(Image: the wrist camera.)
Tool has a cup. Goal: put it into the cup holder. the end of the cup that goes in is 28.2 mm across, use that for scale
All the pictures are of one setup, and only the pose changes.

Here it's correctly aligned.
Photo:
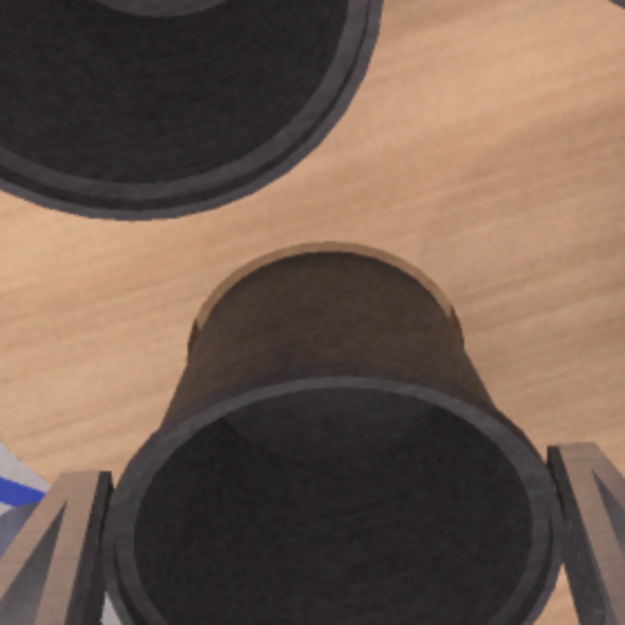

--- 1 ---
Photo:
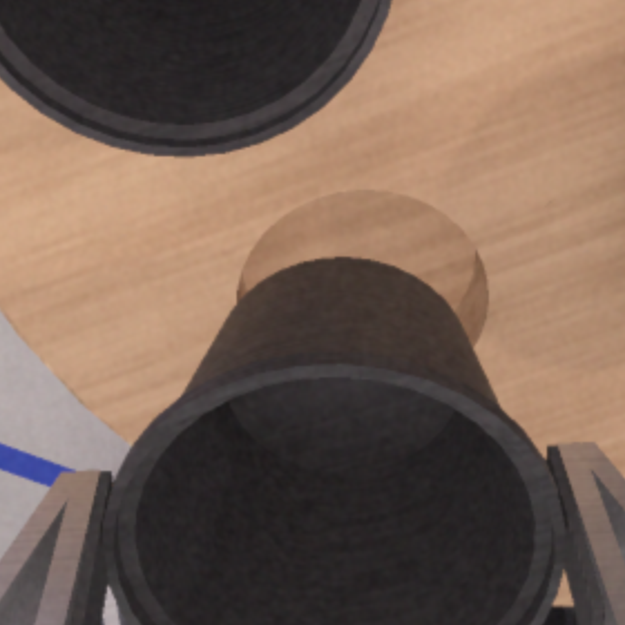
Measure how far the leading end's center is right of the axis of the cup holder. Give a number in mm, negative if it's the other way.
-3
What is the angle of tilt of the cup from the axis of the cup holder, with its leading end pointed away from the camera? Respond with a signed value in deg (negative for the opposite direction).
0
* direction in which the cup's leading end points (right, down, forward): [-0.02, -0.49, 0.87]
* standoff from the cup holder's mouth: 15 mm

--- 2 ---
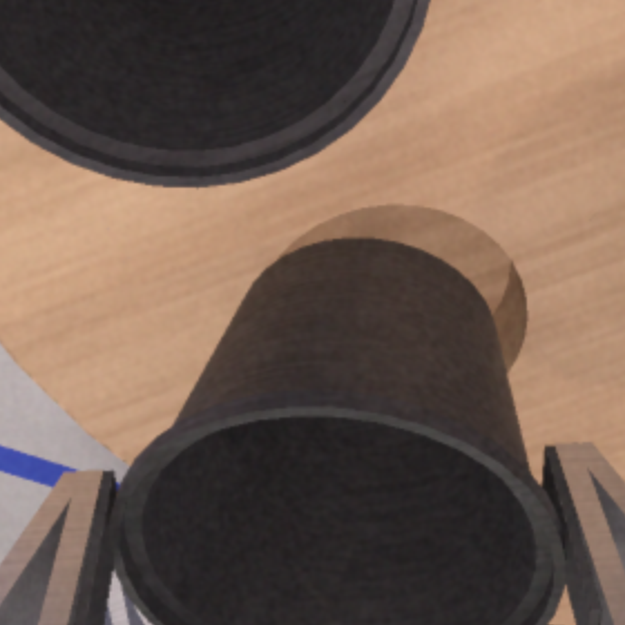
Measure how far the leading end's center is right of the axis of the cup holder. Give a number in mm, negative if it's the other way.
-3
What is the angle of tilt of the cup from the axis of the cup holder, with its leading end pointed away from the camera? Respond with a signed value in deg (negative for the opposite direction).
-7
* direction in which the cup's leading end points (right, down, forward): [0.06, -0.63, 0.77]
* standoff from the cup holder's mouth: 3 mm

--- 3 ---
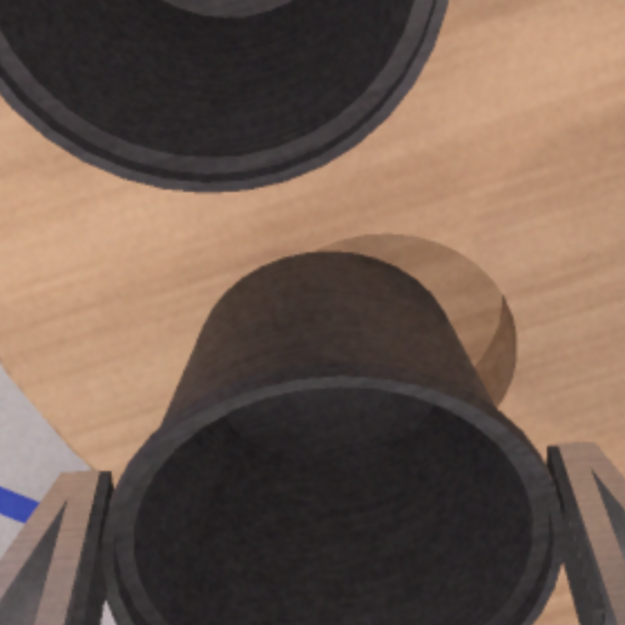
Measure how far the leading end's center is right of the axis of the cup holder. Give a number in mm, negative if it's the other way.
-6
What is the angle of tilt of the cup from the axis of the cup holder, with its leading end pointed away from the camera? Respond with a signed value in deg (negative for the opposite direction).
-4
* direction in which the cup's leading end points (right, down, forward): [-0.09, -0.53, 0.84]
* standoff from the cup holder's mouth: 2 mm

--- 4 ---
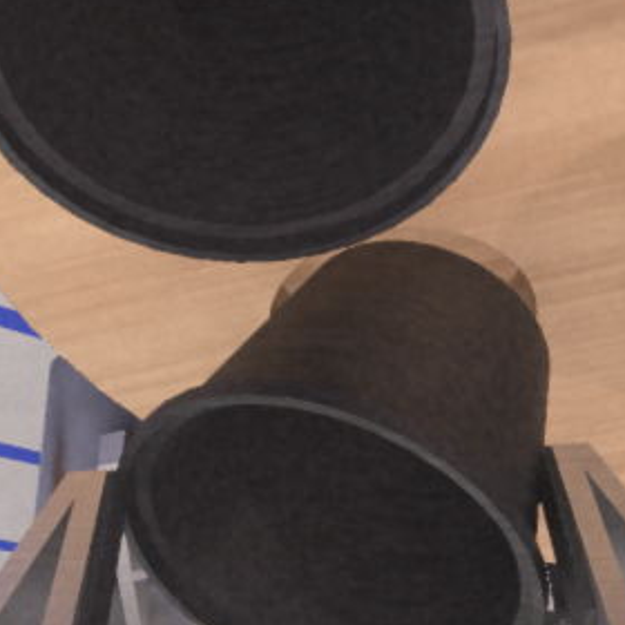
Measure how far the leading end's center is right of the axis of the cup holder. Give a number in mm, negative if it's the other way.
+2
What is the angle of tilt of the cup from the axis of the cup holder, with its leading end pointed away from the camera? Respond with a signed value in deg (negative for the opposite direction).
+8
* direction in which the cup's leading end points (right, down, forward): [0.30, -0.60, 0.74]
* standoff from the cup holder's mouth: 6 mm

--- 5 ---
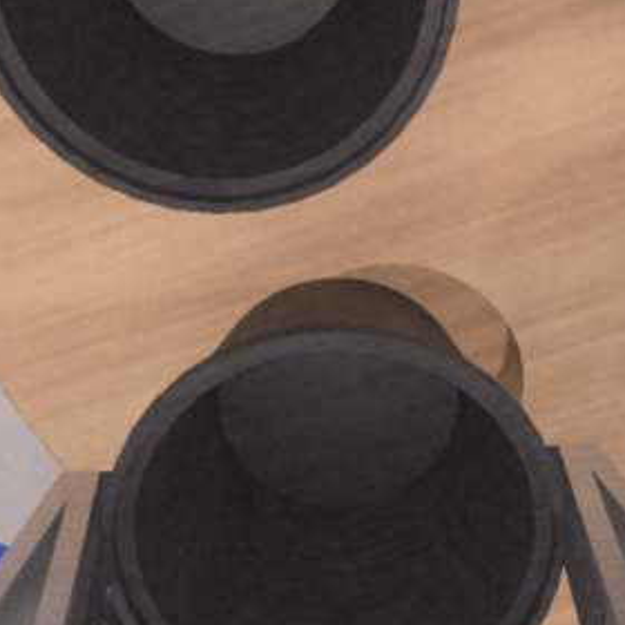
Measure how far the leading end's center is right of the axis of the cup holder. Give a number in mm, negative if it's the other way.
-6
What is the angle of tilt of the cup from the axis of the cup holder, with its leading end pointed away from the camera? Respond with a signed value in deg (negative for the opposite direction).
+4
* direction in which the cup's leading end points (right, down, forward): [-0.05, -0.35, 0.94]
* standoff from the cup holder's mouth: 1 mm

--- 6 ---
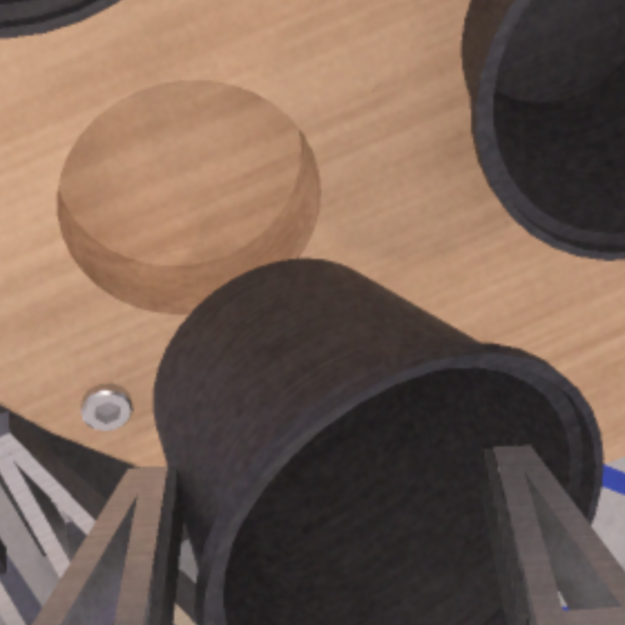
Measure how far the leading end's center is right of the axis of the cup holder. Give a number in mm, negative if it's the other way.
+4
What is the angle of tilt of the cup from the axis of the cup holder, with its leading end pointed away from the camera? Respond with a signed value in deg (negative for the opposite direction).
-2
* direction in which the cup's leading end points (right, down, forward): [-0.49, -0.46, 0.74]
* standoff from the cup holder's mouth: 21 mm

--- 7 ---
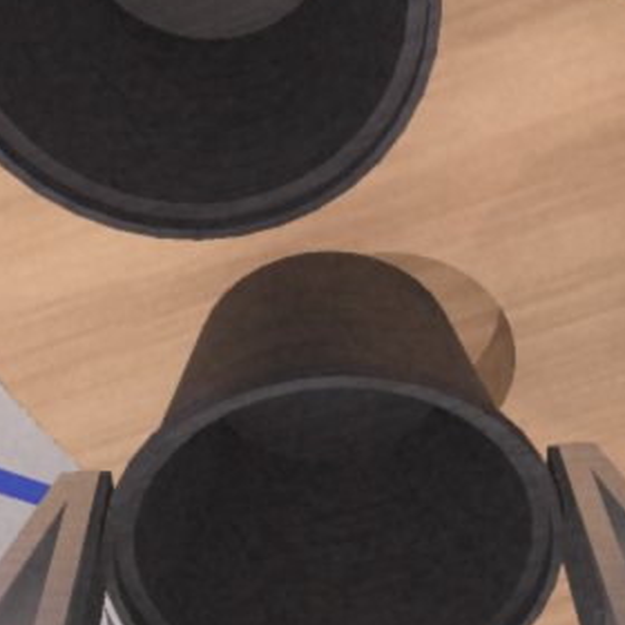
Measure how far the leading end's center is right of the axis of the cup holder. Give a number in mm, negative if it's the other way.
-6
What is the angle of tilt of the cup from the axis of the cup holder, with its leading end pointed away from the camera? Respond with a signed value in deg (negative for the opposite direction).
0
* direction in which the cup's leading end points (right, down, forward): [-0.09, -0.53, 0.84]
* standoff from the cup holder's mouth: 2 mm
